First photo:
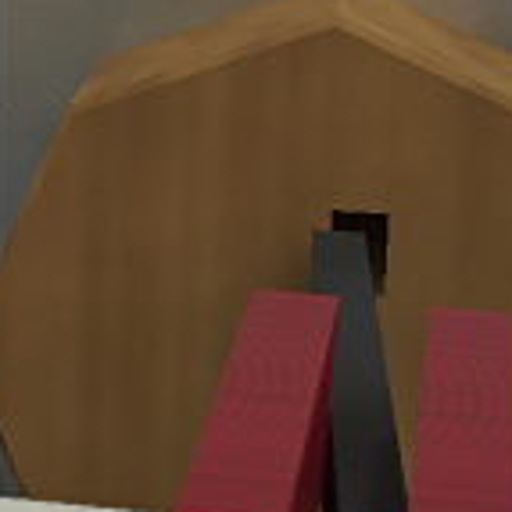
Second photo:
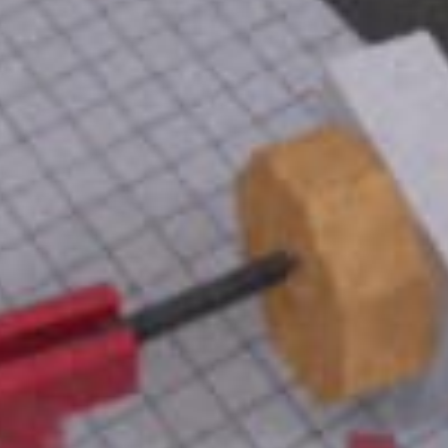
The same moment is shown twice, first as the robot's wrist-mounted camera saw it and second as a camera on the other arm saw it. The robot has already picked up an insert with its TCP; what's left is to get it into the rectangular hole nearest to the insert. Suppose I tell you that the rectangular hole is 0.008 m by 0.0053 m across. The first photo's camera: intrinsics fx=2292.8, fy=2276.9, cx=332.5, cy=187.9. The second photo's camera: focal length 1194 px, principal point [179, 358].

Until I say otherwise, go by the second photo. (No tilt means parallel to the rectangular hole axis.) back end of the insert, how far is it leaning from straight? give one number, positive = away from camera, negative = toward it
-2°
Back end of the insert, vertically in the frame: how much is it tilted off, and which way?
5°, down
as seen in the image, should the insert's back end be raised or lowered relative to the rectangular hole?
it should be raised.
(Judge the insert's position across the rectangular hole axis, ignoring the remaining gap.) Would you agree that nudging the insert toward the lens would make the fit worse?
No
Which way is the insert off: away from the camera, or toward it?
away
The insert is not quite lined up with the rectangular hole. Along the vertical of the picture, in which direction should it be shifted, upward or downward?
Downward
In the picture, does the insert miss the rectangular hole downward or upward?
It misses upward in the picture.
